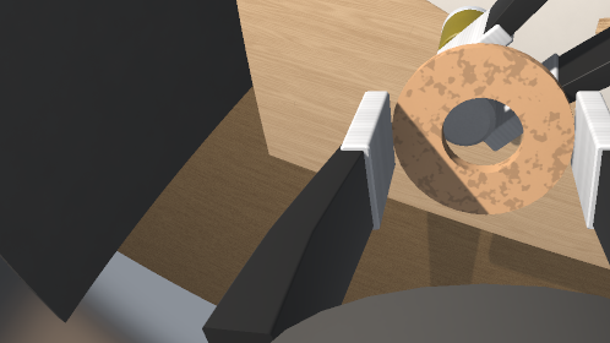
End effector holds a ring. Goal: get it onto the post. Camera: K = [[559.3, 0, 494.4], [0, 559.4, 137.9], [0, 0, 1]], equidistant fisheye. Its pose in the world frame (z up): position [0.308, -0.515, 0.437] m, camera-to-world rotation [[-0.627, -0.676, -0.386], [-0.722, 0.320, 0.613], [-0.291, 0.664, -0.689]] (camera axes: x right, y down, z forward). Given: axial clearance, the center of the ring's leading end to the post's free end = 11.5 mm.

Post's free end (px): (464, 122)
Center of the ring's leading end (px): (483, 129)
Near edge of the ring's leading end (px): (487, 42)
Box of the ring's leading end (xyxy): [396, 43, 573, 205]
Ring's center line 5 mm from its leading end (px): (482, 136)
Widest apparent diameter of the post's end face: 49 px
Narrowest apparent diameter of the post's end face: 44 px
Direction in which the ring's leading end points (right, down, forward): [0.04, -0.42, 0.91]
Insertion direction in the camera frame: [-0.02, -0.48, 0.88]
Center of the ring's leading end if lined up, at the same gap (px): (463, 139)
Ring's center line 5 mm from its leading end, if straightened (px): (483, 137)
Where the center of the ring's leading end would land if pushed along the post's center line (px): (483, 112)
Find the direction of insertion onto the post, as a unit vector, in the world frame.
[0.00, 0.40, -0.92]
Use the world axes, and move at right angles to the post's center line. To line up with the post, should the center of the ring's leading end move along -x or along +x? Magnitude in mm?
+x, 1 mm
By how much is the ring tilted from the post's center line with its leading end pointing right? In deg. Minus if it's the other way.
4
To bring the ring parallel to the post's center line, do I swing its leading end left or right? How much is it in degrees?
Left, 4°
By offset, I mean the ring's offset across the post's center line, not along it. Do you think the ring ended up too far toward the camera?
Yes
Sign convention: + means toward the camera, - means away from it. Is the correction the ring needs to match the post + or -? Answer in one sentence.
The correction is -.
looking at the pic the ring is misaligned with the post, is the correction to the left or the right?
to the left
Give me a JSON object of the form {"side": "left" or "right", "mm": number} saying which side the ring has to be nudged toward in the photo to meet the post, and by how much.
{"side": "left", "mm": 6}
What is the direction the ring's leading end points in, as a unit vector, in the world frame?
[-0.09, 0.39, -0.92]
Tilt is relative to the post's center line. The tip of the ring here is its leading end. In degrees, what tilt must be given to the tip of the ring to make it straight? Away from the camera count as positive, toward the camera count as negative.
-4°
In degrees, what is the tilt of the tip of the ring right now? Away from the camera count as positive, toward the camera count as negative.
+4°
